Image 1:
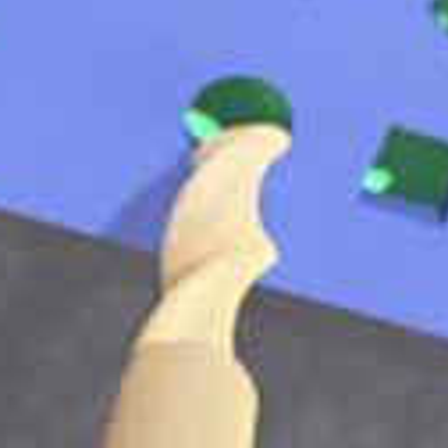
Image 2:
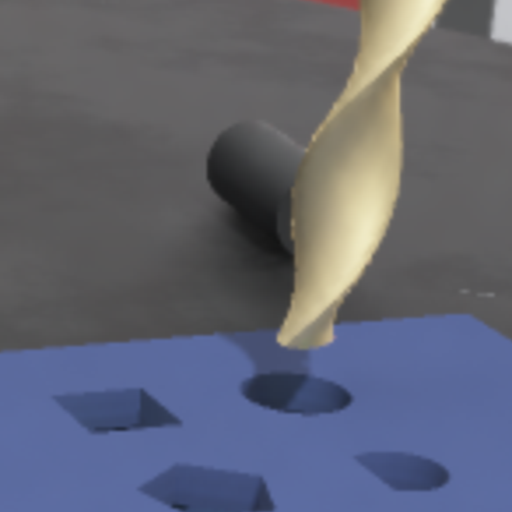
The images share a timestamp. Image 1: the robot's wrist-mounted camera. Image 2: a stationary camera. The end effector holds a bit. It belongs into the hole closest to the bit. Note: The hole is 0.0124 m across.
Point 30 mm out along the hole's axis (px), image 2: (324, 127)
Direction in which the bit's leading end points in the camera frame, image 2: [-0.22, 0.92, 0.34]
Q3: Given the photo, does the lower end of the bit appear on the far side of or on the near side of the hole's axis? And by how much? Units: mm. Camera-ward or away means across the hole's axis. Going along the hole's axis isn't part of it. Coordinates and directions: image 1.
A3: Near side, 0.5 mm
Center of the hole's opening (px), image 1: (239, 123)
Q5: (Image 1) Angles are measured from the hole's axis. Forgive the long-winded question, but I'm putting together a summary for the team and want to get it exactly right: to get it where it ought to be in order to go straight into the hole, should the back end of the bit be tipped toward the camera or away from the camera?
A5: Away
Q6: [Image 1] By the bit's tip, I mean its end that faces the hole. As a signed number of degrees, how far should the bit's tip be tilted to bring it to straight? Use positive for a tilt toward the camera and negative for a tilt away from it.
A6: +6°
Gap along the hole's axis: 6.7 mm
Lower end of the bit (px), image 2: (305, 336)
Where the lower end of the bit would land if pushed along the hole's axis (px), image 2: (299, 394)
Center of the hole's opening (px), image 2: (295, 393)
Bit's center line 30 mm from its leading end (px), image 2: (377, 71)
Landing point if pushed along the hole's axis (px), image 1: (239, 119)
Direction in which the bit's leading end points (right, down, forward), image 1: [0.15, -0.31, 0.94]
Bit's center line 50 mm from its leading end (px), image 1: (189, 394)
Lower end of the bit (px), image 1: (241, 148)
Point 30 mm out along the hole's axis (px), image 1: (249, 271)
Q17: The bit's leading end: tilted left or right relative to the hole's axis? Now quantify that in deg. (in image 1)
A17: Right, 6 degrees
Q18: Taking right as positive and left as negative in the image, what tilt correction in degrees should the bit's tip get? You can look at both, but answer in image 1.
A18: -6°
